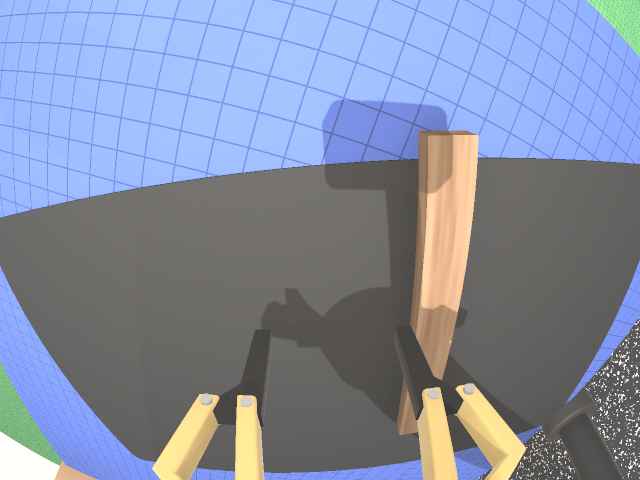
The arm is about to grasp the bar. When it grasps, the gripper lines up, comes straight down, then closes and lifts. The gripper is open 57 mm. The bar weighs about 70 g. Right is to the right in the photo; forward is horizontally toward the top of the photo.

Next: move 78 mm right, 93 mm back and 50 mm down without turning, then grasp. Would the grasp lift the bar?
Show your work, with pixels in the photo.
Open fingertips: (390, 373) and (457, 366)
Their height above the table: 8 mm
Way in: clear.
The fingers overlap it by 7 mm from their tips.
Width at the pads: 28 mm
Once gripped, the pads press on it about 5° from head-on.
Weight: about 70 g
Center of mass: (431, 331), 43 mm horizontally from the middle of where it's gripped
The pads can hold that.
Answer: Yes.
